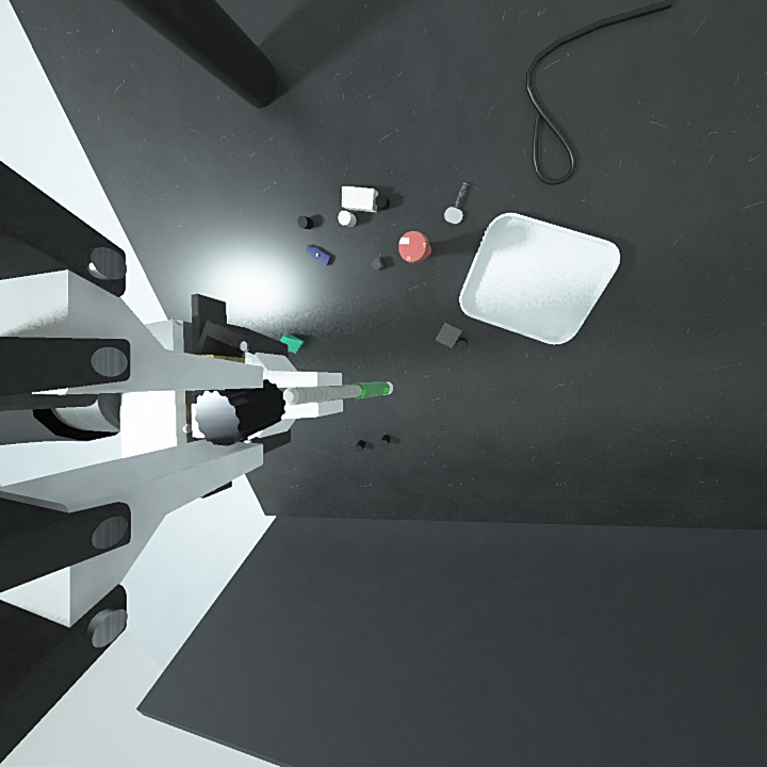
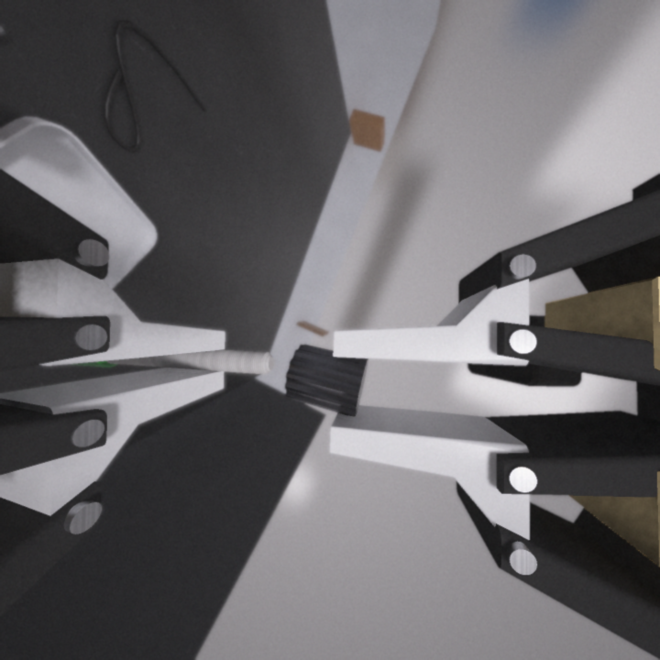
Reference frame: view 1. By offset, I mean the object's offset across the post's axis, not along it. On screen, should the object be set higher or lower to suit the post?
higher
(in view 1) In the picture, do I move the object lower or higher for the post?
Move it higher in the picture.
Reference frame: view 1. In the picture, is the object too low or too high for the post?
It's too low in the picture.
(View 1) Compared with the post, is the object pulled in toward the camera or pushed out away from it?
Pushed out
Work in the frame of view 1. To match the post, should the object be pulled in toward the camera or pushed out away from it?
Pulled in
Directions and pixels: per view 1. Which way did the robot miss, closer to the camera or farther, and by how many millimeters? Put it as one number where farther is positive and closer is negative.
+2.3 mm
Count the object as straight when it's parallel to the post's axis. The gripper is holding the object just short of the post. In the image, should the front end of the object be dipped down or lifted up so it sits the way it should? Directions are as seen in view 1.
down
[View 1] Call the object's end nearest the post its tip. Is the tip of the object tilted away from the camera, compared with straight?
No
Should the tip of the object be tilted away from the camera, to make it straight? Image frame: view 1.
Yes
